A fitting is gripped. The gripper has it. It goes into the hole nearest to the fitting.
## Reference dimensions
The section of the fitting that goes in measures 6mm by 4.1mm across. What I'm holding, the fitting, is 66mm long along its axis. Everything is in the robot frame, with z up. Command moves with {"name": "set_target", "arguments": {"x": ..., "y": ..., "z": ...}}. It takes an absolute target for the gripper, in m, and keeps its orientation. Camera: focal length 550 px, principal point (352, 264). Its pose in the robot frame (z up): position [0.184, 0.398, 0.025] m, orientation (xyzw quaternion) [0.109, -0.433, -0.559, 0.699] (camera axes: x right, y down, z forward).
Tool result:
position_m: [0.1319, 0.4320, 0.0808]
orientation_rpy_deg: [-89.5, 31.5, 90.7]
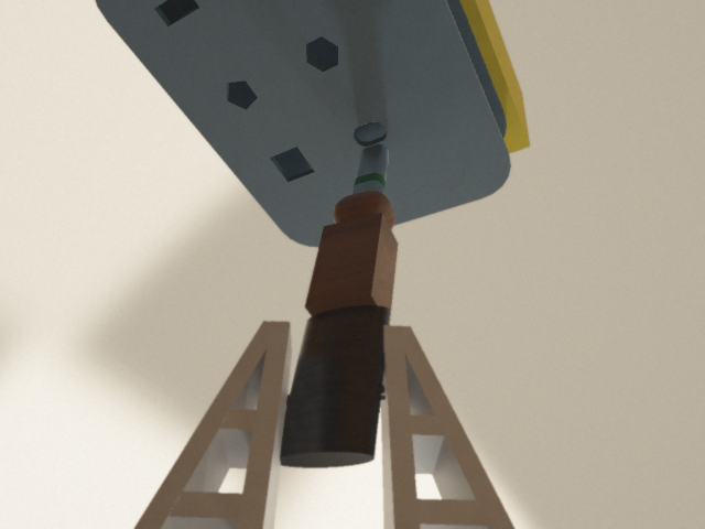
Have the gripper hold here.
{"name": "set_target", "arguments": {"x": 0.1319, "y": 0.4320, "z": 0.0808}}

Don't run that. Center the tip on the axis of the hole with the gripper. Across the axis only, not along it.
{"name": "set_target", "arguments": {"x": 0.1319, "y": 0.4318, "z": 0.0775}}
